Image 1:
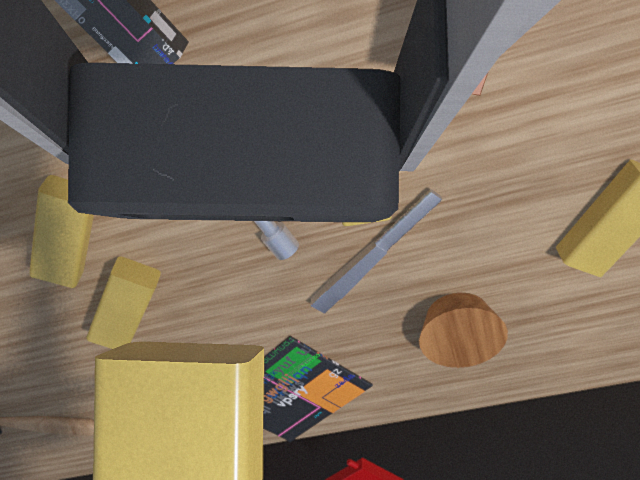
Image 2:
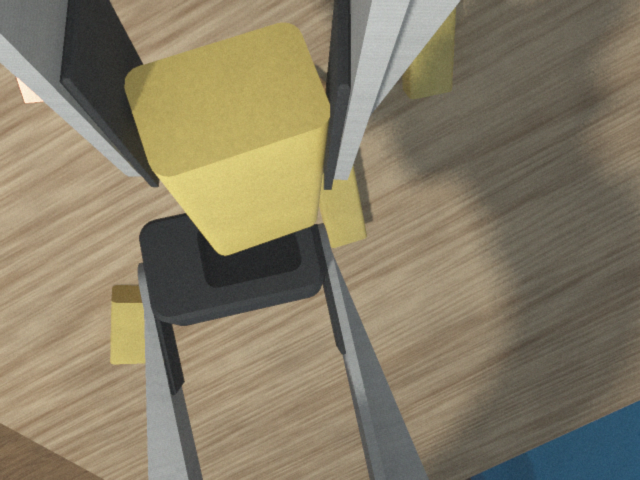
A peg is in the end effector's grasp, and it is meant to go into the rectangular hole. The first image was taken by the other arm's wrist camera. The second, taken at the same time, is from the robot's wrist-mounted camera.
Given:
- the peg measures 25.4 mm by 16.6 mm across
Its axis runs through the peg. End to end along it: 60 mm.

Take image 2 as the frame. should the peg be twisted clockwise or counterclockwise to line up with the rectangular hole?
clockwise
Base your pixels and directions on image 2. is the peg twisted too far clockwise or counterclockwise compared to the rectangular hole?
counterclockwise
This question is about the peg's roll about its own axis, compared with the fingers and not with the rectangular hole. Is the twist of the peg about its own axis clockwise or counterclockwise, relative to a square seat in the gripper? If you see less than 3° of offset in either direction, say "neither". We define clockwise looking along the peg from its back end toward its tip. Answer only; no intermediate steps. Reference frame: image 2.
Counterclockwise
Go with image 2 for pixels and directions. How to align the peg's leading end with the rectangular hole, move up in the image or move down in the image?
Down
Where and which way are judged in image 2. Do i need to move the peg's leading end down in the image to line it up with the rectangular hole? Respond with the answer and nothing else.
Yes
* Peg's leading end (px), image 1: (183, 351)
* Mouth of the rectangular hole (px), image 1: (211, 217)
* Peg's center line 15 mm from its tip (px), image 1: (182, 440)
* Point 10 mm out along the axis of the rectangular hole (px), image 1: (211, 279)
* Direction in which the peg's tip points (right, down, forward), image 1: [0.01, -1.00, 0.00]
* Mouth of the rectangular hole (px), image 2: (249, 247)
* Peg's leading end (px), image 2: (258, 208)
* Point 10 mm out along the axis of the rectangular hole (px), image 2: (245, 240)
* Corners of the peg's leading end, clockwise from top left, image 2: (196, 193), (297, 159), (320, 222), (217, 258)
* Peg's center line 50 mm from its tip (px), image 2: (235, 124)
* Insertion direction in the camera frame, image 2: [-0.03, 0.20, 0.98]
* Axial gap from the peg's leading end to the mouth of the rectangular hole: 22.7 mm
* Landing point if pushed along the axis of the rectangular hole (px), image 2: (264, 229)
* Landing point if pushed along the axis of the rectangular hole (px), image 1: (185, 218)
